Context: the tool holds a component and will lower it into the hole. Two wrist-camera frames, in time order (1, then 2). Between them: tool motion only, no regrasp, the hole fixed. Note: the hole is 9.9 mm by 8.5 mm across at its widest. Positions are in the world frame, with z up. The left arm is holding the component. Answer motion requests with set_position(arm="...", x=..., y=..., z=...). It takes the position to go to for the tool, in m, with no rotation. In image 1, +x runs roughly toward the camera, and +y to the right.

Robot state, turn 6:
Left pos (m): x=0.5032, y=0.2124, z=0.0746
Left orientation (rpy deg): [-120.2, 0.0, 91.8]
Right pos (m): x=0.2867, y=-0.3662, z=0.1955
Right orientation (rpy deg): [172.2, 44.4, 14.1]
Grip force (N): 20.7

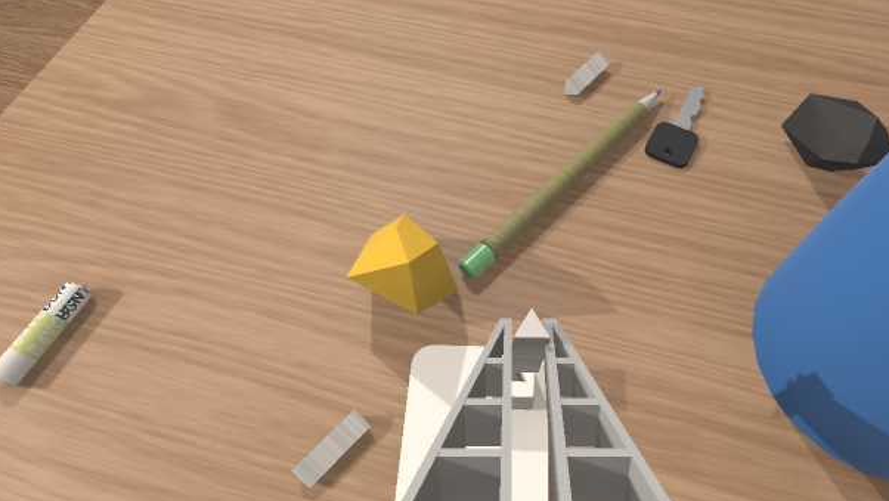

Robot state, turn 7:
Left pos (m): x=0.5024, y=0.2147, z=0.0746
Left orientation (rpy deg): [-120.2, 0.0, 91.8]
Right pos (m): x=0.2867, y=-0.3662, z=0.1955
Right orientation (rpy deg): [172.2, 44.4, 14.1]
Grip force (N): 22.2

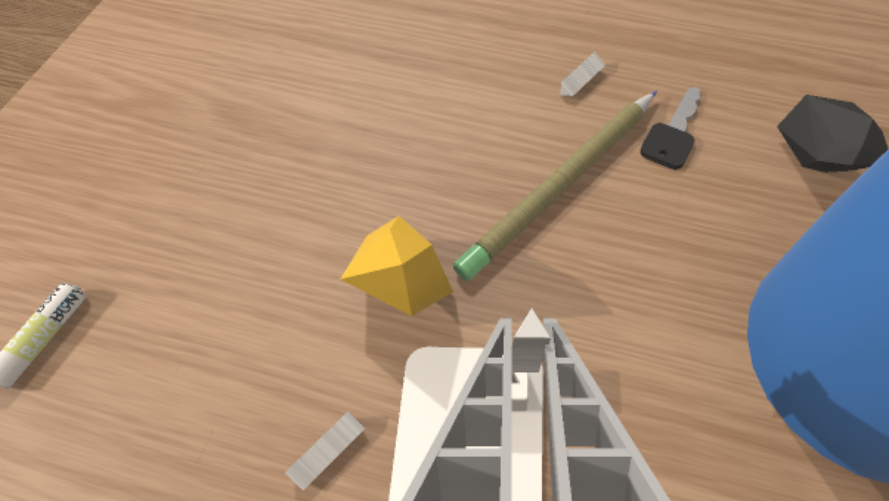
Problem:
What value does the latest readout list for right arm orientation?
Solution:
[172.2, 44.4, 14.1]
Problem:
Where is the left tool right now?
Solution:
x=0.5024, y=0.2147, z=0.0746
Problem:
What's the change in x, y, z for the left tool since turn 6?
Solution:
x=-0.0008, y=0.0023, z=0.0000
